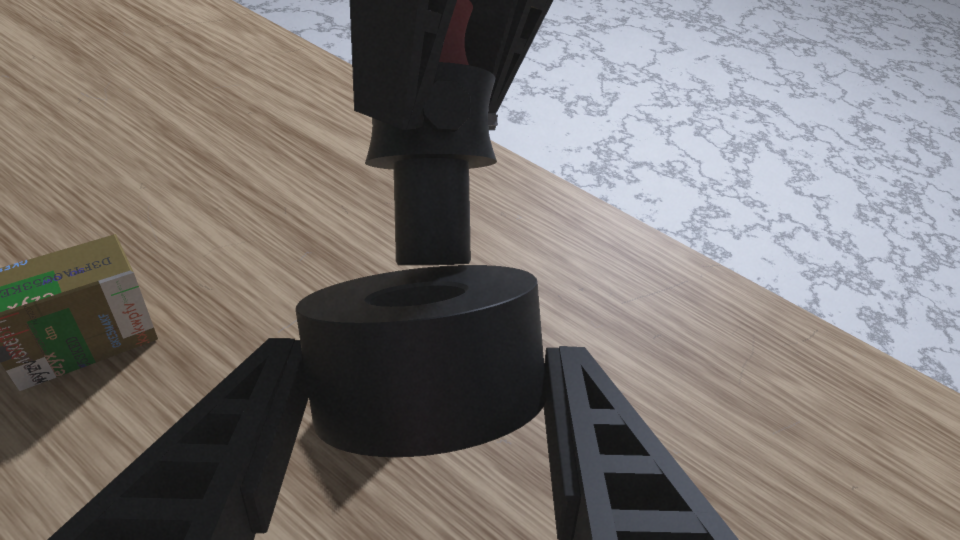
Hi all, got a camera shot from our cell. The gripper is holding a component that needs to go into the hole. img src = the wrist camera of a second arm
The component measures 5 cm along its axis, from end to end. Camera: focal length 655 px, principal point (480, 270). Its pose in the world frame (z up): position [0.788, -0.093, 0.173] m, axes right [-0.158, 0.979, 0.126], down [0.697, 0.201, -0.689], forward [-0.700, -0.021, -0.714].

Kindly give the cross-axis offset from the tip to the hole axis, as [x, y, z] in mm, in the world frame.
[15.8, -0.5, 10.4]
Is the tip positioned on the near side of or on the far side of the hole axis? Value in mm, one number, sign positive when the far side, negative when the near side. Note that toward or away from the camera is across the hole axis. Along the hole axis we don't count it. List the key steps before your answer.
Tip at (433, 264), hole at (416, 293)
Gap along the axis ≈ 1.4 mm
Pushed straight in, it lands at (434, 271)
Its miss has a component of 19.8 px to the far side
Scale that way ≈ 1.06 px/mm
Offset = 19.8 / 1.06 = 18.7 mm
Answer: 18.7
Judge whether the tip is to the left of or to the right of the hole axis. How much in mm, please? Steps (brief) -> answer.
Tip at (433, 264), hole at (416, 293)
Gap along the axis ≈ 1.4 mm
Pushed straight in, it lands at (434, 271)
Its miss has a component of 19.7 px right
Scale that way ≈ 5.41 px/mm
Offset = 19.7 / 5.41 = 3.6 mm
Answer: 3.6 mm right
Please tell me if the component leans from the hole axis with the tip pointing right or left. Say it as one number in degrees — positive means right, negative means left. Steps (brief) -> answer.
Tip at (433, 264)
30 mm back along its center line: (430, 112)
If it were straight, that would be at (416, 110)
The difference has a component of 14.0 px right
At about 5.16 px/mm, that's 14.0 / 5.16 = 2.7 mm
Its back end leans asin(2.7 / 30) = 5° that way, so its tip points left
Answer: -5
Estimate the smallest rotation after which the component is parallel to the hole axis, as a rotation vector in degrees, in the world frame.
[2, 9, 4]
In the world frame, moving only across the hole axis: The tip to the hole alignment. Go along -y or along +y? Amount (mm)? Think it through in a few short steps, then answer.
Move right ≈ -3.6 mm, along [-0.29, 0.95, 0.14]
Move to the far side ≈ -18.6 mm, along [-0.79, -0.16, -0.59]
y: -3.6 × 0.95 + -18.6 × -0.16 = -0.4 mm
Answer: 0.4 mm -y
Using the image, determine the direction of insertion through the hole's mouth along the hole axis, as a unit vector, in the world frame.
[0.53, 0.29, -0.80]
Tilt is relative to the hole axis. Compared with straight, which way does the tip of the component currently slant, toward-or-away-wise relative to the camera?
Toward the camera
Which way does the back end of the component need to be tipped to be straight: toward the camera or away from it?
The back end needs to be tipped toward the camera.
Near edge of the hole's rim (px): (417, 304)
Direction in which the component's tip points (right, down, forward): [0.02, 1.00, 0.04]
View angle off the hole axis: 78°
